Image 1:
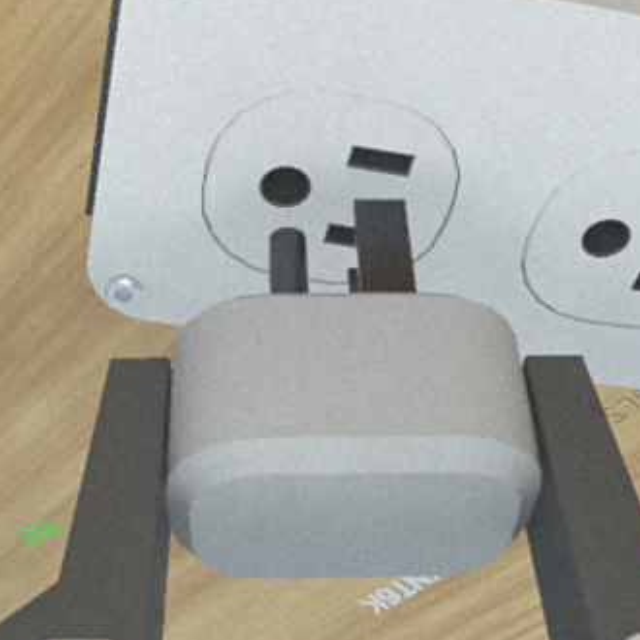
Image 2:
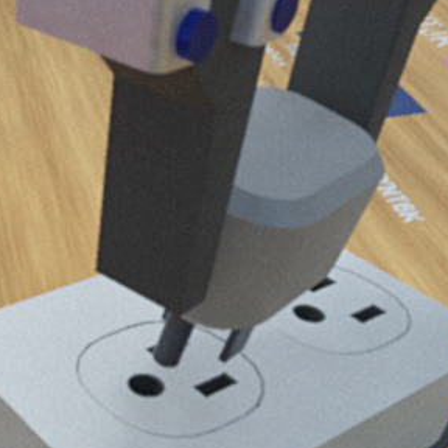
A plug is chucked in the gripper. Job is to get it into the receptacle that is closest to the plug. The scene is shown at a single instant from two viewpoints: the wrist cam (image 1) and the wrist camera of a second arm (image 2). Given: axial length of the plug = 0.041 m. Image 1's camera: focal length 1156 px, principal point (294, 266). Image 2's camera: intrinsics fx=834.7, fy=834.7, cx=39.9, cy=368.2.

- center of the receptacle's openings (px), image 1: (329, 194)
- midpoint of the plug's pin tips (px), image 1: (334, 236)
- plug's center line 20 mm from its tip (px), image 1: (342, 365)
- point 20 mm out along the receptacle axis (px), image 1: (337, 298)
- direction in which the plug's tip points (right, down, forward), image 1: [-0.03, -0.76, 0.65]
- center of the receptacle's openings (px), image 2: (170, 374)
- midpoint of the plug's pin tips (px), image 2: (184, 346)
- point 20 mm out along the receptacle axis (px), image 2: (191, 280)
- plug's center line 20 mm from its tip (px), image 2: (224, 254)
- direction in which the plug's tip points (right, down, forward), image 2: [-0.19, 0.70, 0.69]
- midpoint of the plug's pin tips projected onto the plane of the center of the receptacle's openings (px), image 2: (177, 377)
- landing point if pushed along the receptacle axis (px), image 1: (331, 202)
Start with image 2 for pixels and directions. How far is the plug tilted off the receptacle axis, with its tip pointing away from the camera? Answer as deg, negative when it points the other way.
4
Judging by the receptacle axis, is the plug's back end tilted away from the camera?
no
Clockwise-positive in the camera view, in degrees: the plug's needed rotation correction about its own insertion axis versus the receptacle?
11°
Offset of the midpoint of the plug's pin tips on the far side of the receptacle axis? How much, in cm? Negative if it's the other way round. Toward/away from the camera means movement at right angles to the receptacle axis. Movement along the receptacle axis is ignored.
-0.04
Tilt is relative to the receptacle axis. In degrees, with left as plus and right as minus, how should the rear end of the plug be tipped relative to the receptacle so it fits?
+8°
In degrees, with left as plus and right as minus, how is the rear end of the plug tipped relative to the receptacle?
-8°
